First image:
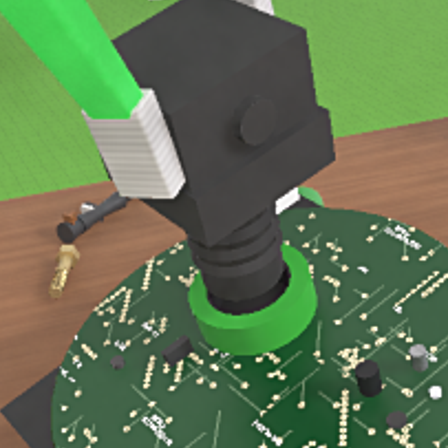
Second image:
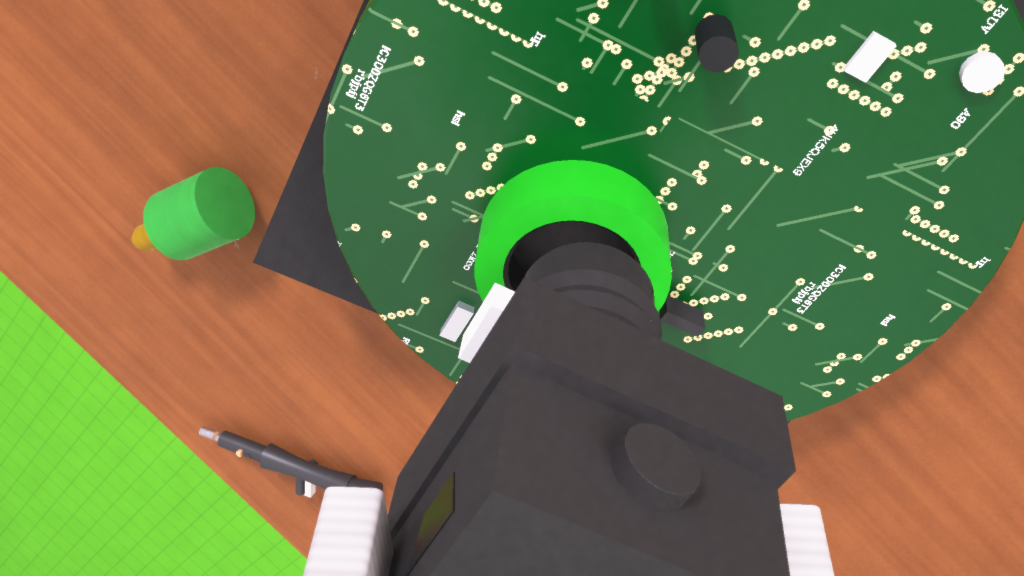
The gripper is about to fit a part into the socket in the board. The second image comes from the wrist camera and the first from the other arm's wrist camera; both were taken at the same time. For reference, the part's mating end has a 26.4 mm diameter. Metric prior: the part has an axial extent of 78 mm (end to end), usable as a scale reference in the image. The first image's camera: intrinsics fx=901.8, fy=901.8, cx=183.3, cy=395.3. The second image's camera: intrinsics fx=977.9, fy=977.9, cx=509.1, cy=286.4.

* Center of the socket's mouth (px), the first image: (247, 283)
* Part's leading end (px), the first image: (243, 272)
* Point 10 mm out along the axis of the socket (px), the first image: (240, 260)
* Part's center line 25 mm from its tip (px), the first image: (228, 211)
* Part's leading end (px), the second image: (587, 295)
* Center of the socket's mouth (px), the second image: (572, 277)
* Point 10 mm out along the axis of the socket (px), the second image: (571, 308)
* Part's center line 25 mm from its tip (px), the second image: (582, 378)
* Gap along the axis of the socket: 8.0 mm
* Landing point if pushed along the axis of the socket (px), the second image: (587, 270)
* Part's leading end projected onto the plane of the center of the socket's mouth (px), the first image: (249, 290)
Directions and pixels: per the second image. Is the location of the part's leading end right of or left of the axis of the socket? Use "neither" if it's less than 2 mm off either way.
Right
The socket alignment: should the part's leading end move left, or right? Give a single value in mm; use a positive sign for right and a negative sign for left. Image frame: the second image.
-3.1
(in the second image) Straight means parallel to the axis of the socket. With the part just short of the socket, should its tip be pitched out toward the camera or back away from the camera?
Out toward the camera
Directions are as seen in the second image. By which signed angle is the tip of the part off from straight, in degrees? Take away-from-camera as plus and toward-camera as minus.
+4°
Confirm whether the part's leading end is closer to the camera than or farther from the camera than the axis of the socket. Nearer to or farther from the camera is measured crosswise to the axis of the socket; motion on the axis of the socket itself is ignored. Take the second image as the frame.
Closer
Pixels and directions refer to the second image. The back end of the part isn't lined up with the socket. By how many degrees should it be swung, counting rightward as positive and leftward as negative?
+2°
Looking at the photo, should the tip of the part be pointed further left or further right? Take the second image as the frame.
It should be pointed further left.
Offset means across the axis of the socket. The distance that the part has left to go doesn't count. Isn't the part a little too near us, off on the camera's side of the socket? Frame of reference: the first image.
Yes
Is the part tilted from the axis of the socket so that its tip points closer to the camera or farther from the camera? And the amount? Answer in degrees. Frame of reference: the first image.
1° farther
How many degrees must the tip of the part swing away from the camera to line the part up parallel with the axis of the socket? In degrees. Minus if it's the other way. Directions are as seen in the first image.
-1
